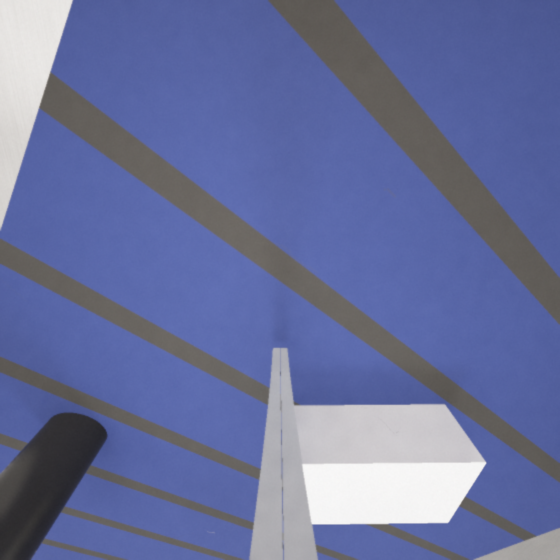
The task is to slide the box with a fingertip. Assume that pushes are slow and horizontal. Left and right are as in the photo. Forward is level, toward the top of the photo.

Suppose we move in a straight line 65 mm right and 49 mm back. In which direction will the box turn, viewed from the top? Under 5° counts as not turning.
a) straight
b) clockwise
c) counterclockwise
b

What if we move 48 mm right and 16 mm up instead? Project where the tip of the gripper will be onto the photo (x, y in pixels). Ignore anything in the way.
(411, 385)
